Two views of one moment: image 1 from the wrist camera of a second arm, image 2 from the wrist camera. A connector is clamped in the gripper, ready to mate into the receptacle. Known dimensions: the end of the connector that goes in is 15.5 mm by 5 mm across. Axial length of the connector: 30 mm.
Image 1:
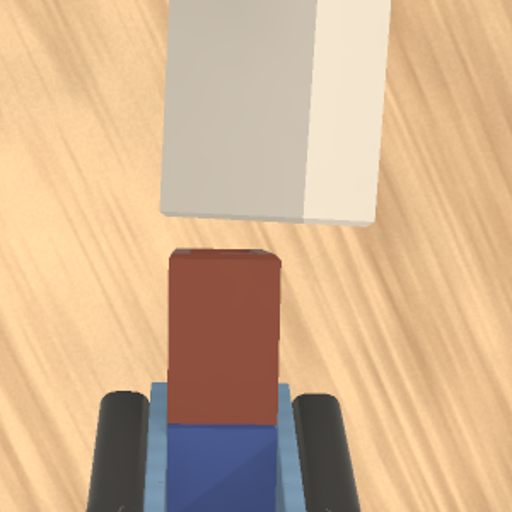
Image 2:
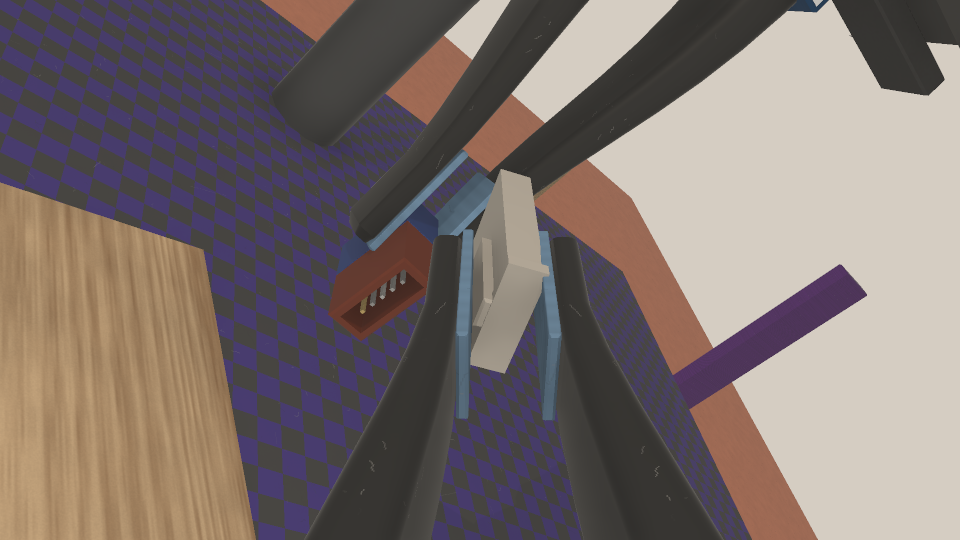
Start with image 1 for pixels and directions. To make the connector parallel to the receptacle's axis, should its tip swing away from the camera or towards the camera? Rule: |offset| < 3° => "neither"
neither
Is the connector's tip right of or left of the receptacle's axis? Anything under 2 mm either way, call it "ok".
right
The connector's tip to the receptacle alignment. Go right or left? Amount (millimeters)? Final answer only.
2.6 mm left
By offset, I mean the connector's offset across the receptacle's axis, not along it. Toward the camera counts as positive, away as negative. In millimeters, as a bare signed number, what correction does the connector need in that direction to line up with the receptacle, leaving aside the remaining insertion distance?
-28.2
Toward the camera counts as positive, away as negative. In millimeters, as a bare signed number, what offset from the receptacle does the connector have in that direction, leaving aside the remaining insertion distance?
28.2
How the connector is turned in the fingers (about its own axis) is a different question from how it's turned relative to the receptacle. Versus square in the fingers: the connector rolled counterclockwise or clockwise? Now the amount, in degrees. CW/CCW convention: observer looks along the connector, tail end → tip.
17.8° clockwise
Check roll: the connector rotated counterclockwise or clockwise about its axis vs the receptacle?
counterclockwise
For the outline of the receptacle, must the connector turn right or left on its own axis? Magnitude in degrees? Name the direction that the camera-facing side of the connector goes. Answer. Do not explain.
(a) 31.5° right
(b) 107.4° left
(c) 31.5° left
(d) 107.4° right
c
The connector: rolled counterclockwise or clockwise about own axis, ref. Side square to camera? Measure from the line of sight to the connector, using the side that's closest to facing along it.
counterclockwise
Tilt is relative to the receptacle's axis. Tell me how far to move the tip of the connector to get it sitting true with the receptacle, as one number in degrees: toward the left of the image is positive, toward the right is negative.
-2.2°
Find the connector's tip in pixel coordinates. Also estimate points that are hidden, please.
(259, 221)
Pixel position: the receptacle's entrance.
(221, 251)
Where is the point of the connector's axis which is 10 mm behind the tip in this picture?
(270, 49)
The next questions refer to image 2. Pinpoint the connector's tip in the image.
(499, 213)
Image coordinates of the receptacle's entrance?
(381, 302)
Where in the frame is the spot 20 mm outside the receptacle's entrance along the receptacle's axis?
(372, 377)
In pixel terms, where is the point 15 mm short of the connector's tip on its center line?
(502, 262)
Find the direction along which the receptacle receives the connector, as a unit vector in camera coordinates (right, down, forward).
[-0.04, -0.56, 0.83]
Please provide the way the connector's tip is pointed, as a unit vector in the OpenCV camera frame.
[-0.01, -0.53, 0.85]
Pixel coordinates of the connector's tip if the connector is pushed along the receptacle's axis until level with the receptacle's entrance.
(498, 206)
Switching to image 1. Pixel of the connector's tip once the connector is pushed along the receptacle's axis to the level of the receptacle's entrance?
(258, 262)
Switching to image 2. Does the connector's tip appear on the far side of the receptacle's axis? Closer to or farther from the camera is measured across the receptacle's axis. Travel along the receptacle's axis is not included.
no
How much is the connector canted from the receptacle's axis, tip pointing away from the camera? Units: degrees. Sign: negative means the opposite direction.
1.8
